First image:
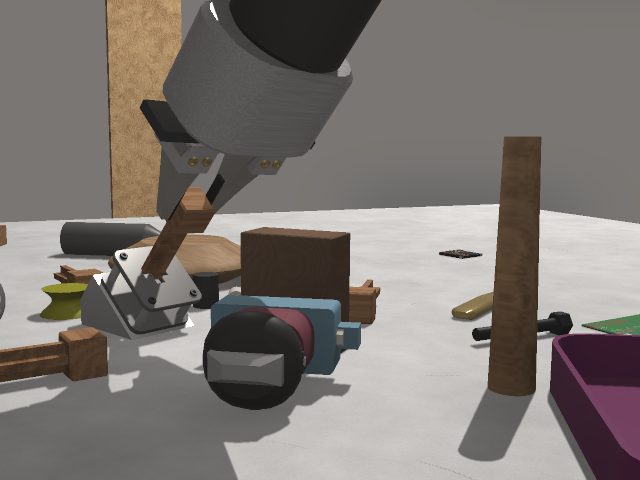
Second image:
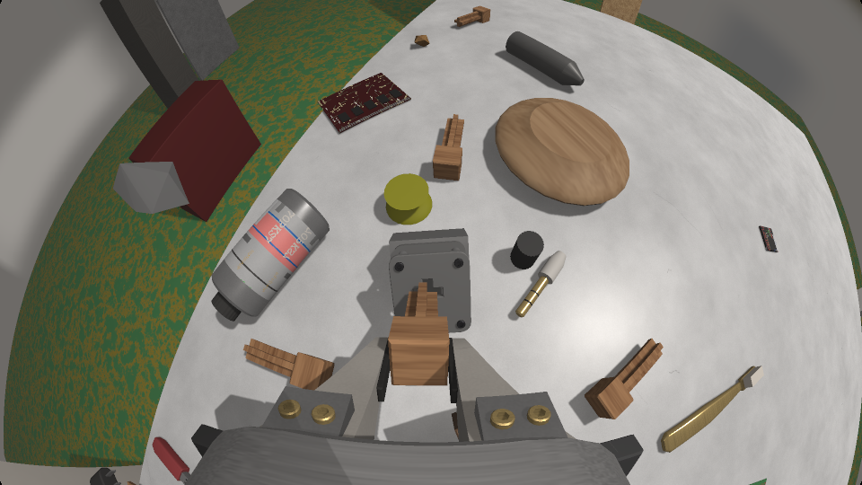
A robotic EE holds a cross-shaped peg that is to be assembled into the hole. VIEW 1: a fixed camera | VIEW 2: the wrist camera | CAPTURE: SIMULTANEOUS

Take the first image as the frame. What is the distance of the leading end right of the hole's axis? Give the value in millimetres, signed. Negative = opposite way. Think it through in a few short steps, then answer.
Leading end at (153, 270), hole at (154, 272)
Gap along the axis ≈ 2.7 mm
Pushed straight in, it lands at (151, 273)
Its miss has a component of 3.0 px left
Scale that way ≈ 1.76 px/mm
Offset = 3.0 / 1.76 = 1.7 mm
Final answer: -1.7
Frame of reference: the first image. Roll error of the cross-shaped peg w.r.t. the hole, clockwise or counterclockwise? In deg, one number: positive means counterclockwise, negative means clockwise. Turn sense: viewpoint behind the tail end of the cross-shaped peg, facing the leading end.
-4
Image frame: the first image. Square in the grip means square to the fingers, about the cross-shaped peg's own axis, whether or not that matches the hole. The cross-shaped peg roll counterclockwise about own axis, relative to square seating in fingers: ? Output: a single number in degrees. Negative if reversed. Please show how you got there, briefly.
Across its leading end, its midline runs from (148, 261) to (158, 279)
Square in the fingers, that would run from (148, 261) to (158, 279)
So it's rolled about 0°
Final answer: 0
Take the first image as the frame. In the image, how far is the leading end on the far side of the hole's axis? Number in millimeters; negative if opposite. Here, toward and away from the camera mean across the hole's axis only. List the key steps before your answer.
The first image: leading end at (153, 270), hole at (154, 272)
The second image: leading end at (423, 295), hole at (428, 293)
Let g be the gap along the axis, d the offset away from the first image's camera, and s the offset to the right in the first image
s ≈ -1.7 mm
In the first image it looks 0.8 mm out along the axis: 0.76 g + 0.65 d = 0.8
In the second image it looks 1.2 mm out along the axis: 0.4 g - 0.66 d + 0.64 s = 1.2
Solving: g = 2.6 mm, d = -1.9 mm
Final answer: -1.9
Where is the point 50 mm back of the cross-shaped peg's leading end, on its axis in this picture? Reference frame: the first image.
(187, 208)
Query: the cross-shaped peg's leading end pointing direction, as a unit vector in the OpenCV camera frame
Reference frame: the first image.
[-0.49, 0.69, 0.53]
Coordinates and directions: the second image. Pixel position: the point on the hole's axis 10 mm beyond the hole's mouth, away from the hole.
(427, 301)
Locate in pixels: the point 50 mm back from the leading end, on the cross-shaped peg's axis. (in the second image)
(419, 353)
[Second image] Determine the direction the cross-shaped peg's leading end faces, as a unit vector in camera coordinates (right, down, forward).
[0.00, -0.25, 0.97]
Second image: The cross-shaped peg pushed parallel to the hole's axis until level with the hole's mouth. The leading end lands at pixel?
(423, 293)
